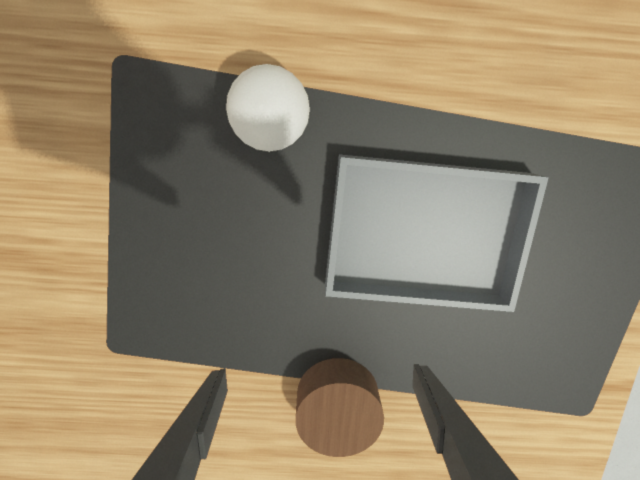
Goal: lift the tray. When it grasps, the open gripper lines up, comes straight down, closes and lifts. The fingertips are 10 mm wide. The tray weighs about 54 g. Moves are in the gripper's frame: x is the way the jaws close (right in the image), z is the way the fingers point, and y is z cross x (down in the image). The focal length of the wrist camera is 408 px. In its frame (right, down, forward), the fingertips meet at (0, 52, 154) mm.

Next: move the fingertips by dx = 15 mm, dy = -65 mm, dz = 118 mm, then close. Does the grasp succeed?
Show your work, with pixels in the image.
Open fingertips: (282, 168) and (397, 165)
Their height above the table: 10 mm
Way in: a finger hits the tray at (403, 170).
Answer: No

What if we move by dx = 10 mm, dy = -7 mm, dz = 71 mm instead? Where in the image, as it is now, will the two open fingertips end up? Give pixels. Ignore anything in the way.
(271, 286) and (402, 283)

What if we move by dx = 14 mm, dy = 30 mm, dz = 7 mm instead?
(271, 429) and (439, 425)
